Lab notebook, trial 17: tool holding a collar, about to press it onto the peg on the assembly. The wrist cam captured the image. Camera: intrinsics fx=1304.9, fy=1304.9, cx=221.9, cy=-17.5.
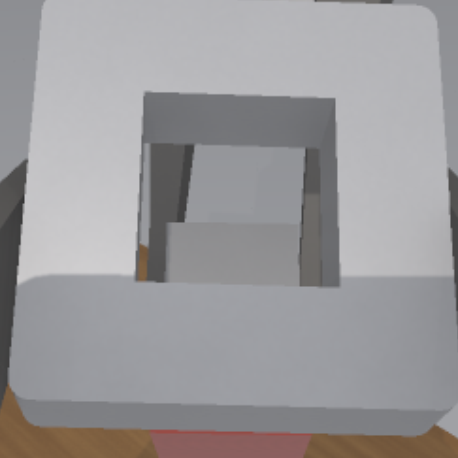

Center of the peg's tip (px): (232, 288)
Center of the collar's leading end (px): (231, 230)
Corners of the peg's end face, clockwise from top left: (167, 221), (298, 223), (300, 358), (162, 356)
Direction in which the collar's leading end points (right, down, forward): [-0.05, 0.47, 0.88]

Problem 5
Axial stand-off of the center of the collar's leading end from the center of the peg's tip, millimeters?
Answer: Unclear from nearly end-on: roughly 5 to 22 mm. A side view would help.
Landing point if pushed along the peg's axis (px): (230, 273)
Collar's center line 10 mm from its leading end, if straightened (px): (231, 202)
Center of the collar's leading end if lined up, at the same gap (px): (232, 247)

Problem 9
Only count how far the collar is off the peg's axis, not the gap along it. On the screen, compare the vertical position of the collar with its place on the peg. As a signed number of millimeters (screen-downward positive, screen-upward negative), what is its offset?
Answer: -1.8 mm

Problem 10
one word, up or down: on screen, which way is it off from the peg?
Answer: up

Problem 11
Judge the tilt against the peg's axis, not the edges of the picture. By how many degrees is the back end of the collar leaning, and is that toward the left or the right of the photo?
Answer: 3°, toward the right.

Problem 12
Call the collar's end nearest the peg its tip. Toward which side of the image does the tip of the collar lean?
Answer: Left
